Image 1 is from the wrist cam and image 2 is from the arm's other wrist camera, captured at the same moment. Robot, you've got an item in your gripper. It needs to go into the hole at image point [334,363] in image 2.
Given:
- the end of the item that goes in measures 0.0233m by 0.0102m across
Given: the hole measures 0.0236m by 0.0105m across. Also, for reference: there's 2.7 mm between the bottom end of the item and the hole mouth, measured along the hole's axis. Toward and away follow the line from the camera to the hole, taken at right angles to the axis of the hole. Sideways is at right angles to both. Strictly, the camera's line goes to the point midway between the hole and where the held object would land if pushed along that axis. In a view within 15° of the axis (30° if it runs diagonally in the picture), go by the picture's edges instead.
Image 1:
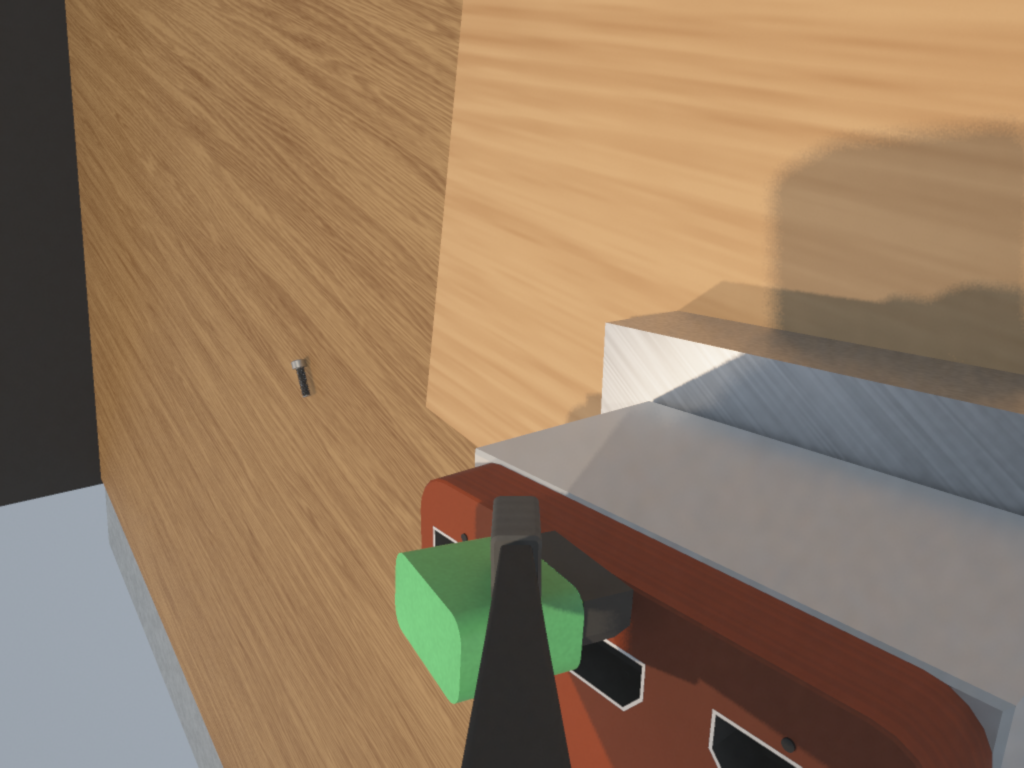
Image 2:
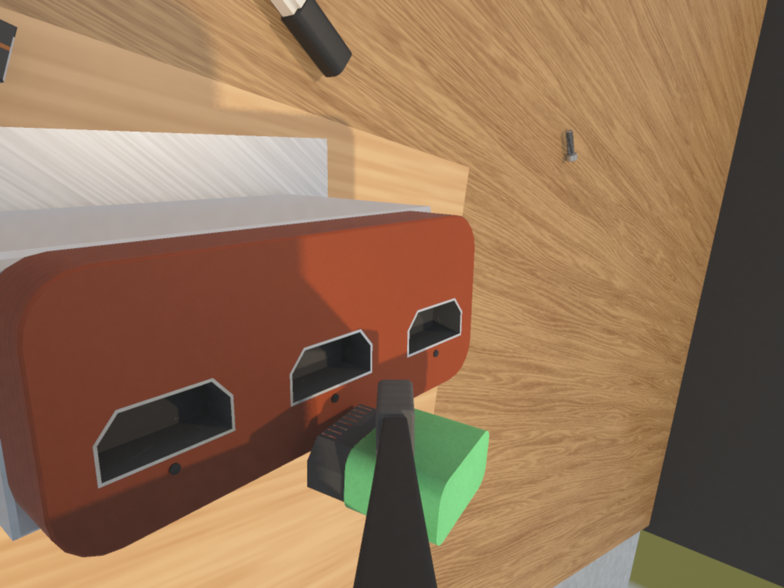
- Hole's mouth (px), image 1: (590, 657)
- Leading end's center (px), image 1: (589, 585)
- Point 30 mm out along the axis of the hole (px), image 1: (452, 734)
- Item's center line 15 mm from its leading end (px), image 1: (511, 602)
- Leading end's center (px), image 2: (338, 439)
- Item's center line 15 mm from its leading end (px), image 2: (398, 460)
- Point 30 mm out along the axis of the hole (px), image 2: (448, 402)
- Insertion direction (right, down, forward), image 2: [-0.77, -0.17, 0.62]
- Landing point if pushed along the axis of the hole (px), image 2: (329, 435)
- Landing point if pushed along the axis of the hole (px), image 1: (601, 579)

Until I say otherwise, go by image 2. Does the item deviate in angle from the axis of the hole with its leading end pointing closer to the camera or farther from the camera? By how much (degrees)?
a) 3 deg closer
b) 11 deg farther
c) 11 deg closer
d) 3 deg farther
c

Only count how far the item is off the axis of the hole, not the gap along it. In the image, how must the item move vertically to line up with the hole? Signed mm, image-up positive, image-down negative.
+14.7 mm

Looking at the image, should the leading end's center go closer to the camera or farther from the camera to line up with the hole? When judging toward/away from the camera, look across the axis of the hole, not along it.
Closer

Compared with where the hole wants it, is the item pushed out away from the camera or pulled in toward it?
Pushed out

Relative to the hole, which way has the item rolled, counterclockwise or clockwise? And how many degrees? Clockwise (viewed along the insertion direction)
1 deg counterclockwise

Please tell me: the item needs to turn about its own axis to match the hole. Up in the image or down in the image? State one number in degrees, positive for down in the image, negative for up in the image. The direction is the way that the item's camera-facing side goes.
-1
